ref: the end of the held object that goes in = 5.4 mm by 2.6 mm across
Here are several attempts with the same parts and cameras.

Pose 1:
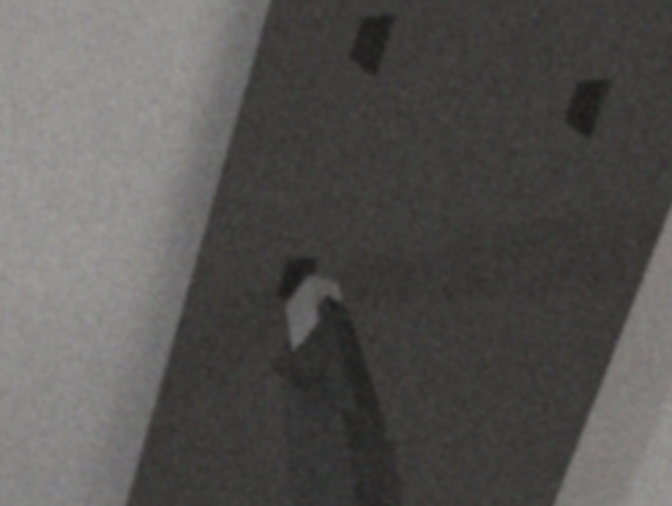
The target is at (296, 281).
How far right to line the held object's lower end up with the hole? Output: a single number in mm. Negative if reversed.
-1

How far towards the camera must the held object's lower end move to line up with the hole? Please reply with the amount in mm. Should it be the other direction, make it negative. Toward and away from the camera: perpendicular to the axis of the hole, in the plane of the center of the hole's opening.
0

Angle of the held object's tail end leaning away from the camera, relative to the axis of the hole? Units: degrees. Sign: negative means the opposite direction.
6.4

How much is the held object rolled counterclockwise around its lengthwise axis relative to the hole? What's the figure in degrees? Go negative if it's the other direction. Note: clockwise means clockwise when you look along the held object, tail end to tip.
-20.2

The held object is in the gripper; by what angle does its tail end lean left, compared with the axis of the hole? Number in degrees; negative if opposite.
-4.8
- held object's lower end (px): (308, 296)
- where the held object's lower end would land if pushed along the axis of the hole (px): (309, 284)
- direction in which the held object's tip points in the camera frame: [-0.02, -0.49, 0.87]

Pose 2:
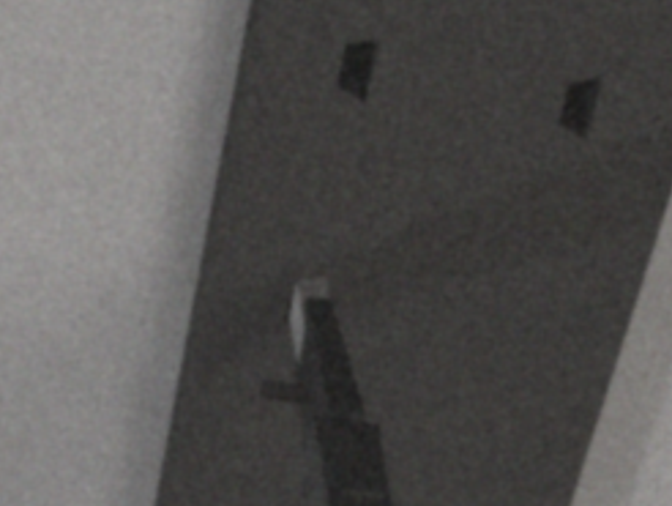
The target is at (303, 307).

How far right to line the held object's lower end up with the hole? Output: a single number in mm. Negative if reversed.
0

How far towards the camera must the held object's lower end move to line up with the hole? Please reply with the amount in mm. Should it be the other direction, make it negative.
-1

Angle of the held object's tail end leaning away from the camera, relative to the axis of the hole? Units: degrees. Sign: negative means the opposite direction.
-0.5

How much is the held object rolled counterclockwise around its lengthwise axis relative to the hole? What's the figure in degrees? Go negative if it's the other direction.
2.2

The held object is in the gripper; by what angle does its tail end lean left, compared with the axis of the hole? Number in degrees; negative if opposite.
-0.3
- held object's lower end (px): (306, 300)
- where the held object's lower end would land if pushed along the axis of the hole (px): (305, 292)
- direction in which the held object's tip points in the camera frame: [-0.02, -0.49, 0.87]

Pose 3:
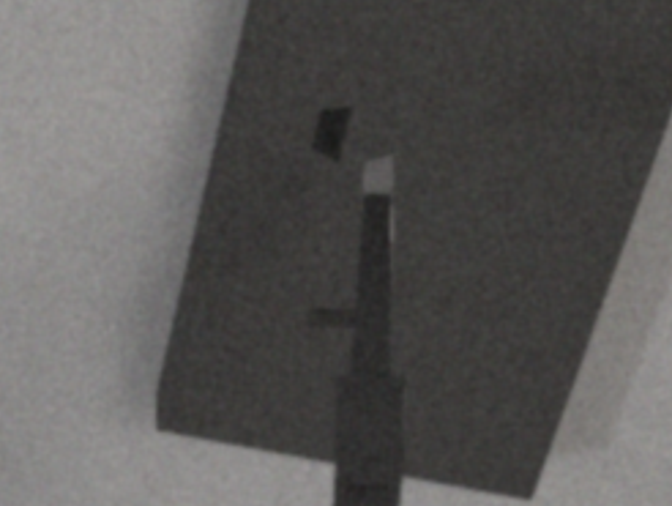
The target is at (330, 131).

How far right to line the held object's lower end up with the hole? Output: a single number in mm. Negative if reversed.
-3

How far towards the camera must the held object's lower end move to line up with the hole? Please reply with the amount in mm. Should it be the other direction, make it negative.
1

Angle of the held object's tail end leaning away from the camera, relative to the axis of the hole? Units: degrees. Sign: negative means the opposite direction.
11.7

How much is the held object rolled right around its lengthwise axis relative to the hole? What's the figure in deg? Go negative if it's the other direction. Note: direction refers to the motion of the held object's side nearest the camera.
-16.0

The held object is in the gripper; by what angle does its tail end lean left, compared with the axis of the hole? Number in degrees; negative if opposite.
10.4
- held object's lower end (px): (379, 178)
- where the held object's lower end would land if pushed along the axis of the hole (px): (366, 136)
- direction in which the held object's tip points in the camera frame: [0.10, -0.69, 0.72]

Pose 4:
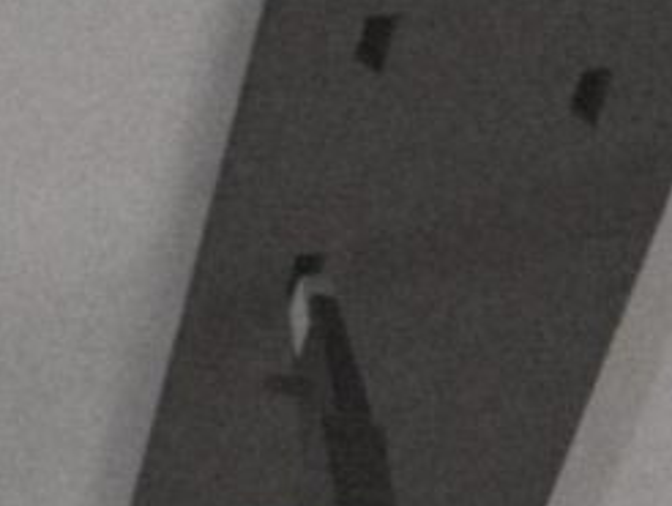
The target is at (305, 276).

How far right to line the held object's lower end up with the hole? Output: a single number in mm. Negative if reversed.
0

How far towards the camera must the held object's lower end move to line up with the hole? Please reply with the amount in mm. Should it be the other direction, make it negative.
0

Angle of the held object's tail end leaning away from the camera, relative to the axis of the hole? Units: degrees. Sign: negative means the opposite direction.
0.0

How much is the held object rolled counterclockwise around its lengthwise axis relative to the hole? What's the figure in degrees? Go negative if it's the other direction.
0.0

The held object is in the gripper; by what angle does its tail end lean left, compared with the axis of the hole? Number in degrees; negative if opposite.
0.0
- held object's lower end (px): (308, 296)
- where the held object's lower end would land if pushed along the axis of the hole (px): (305, 276)
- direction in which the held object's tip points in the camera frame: [-0.02, -0.49, 0.87]

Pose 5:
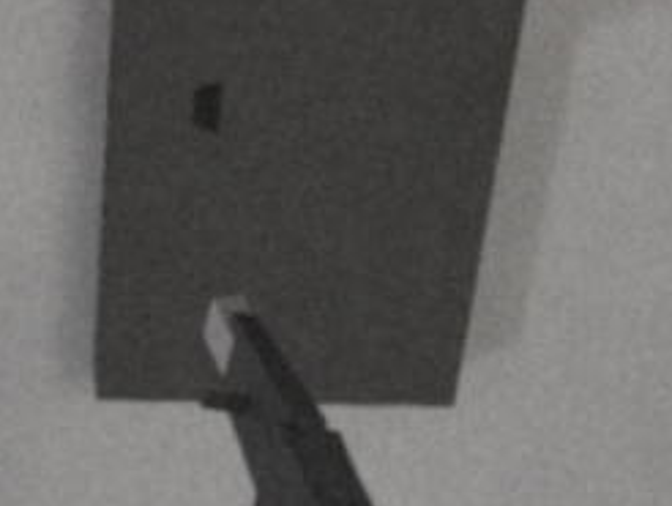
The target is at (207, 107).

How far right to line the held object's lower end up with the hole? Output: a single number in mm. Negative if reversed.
3

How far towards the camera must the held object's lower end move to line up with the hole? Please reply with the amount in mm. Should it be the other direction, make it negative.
11

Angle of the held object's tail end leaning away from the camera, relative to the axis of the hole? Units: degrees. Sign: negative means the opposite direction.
-4.7

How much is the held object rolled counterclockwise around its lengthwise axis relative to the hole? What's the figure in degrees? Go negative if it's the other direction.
-9.7

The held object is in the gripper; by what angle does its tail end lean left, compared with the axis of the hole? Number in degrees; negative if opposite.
-5.7
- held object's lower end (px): (221, 318)
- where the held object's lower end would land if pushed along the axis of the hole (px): (196, 207)
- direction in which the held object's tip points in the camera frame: [-0.17, -0.45, 0.88]

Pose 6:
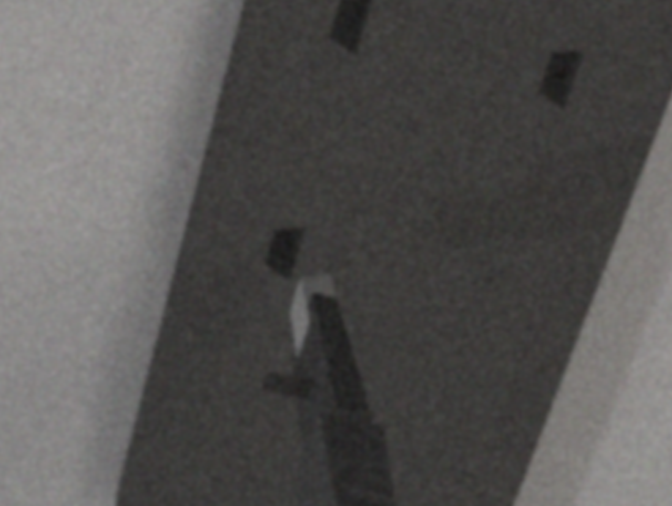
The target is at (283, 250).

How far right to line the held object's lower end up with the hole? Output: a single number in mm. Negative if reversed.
-2

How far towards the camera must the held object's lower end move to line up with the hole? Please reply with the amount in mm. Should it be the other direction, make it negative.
0

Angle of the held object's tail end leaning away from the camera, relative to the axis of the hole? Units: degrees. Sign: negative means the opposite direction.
1.1

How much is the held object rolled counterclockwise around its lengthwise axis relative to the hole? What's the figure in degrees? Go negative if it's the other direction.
0.0

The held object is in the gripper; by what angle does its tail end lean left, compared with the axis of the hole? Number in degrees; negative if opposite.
-3.0
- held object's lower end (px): (308, 296)
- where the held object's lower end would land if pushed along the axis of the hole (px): (306, 251)
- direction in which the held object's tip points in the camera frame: [-0.02, -0.49, 0.87]

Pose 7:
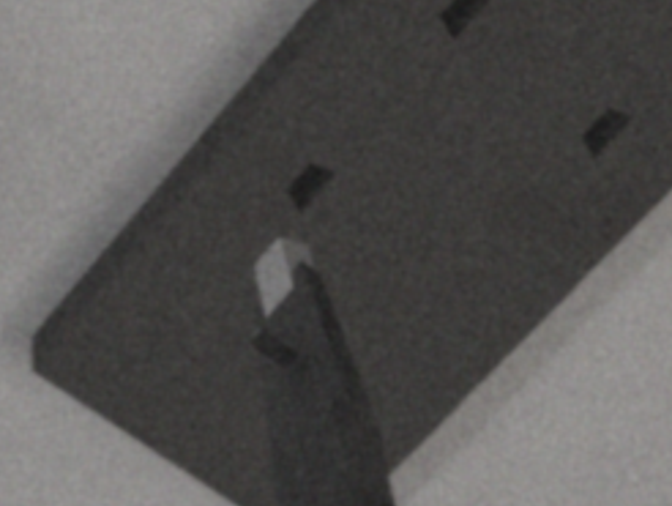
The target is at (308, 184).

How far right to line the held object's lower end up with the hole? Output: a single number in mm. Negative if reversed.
5

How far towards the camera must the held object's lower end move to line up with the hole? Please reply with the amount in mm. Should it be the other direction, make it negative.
-4

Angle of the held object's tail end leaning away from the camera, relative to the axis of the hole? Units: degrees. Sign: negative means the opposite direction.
1.9

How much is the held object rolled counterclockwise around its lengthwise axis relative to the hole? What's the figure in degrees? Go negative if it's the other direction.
0.7

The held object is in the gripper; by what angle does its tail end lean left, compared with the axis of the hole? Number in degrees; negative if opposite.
0.5
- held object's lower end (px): (277, 257)
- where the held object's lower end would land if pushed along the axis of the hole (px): (253, 164)
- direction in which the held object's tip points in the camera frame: [-0.07, -0.56, 0.83]

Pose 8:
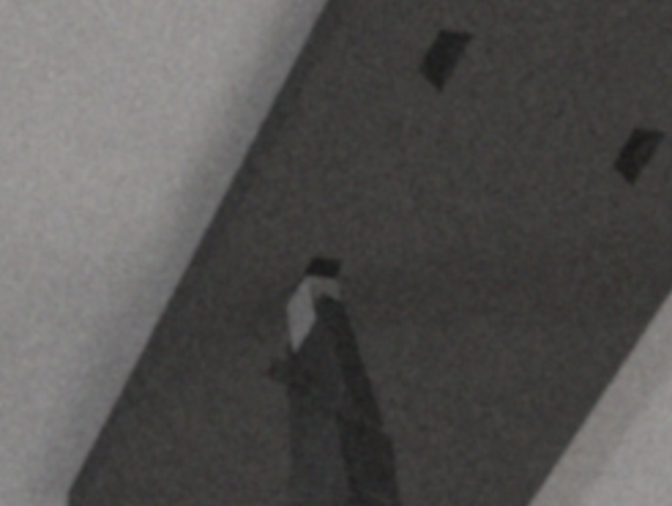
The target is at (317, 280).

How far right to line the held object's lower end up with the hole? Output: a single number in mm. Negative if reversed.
1

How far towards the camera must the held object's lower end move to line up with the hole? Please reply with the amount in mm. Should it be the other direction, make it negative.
1

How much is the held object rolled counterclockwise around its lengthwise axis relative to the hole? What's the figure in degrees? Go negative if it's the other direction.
-2.5

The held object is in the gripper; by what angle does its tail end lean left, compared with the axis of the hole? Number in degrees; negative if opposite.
2.0
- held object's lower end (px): (308, 296)
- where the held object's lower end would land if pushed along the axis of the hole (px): (308, 295)
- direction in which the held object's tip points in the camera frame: [-0.02, -0.49, 0.87]
